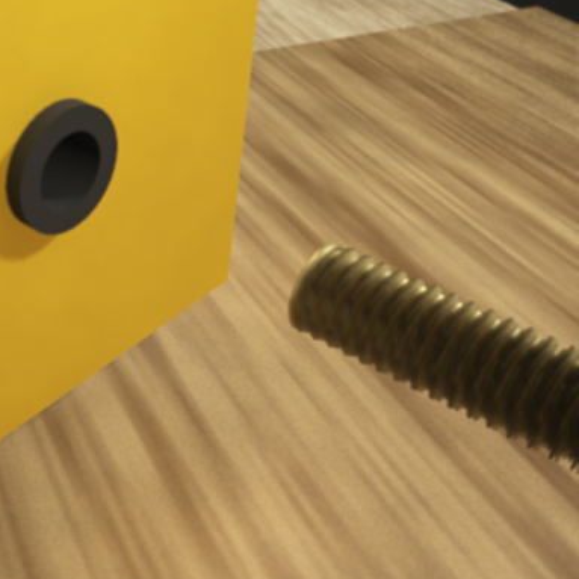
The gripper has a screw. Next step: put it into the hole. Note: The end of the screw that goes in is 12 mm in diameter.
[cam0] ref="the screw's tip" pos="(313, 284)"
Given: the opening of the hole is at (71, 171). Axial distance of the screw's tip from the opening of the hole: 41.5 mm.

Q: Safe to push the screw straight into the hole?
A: Yes. It's lined up and straight, so guide it straight in.
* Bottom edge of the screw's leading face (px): (292, 326)
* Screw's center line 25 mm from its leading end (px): (522, 383)
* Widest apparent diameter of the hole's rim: 85 px
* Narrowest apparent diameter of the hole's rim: 52 px
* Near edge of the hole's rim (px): (46, 160)
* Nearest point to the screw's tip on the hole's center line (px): (312, 286)
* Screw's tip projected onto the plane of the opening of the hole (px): (72, 170)
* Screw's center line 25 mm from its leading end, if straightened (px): (522, 383)
